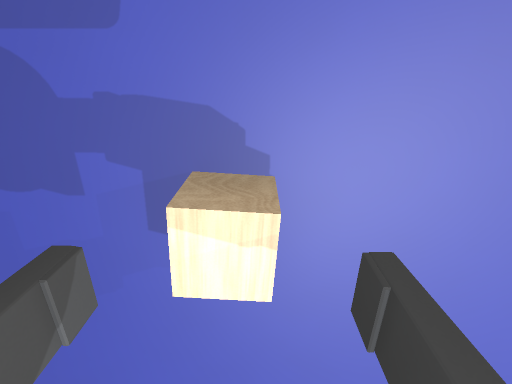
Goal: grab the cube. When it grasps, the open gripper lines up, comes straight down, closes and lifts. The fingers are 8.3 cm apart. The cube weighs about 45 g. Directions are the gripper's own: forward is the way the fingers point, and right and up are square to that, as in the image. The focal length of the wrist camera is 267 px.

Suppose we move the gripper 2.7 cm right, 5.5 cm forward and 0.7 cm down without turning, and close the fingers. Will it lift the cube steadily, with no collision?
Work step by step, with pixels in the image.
Open fingertips: [208, 216] and [370, 219]
Their height above the table: 0.8 cm
Way in: a finger hits the cube at [194, 279].
Answer: No.
